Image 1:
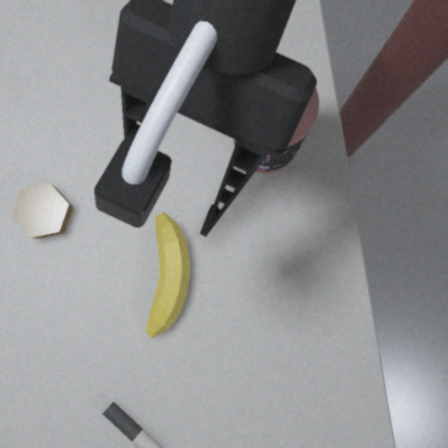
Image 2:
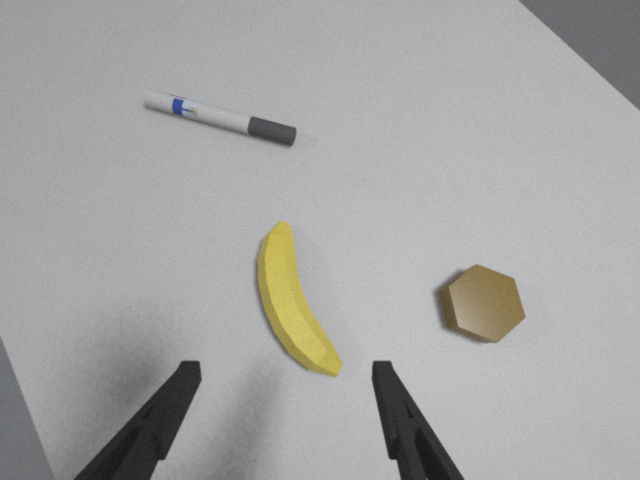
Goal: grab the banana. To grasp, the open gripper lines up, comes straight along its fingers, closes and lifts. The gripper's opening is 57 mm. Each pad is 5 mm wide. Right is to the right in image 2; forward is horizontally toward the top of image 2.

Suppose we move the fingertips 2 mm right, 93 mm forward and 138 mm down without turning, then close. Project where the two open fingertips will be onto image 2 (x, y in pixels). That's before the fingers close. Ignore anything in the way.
[270, 235] and [342, 235]

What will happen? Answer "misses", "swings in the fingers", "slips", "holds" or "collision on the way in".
collision on the way in

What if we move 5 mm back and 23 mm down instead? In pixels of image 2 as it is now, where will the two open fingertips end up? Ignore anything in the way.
[218, 381] and [363, 381]

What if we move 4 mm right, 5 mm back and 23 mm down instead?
[227, 381] and [372, 381]
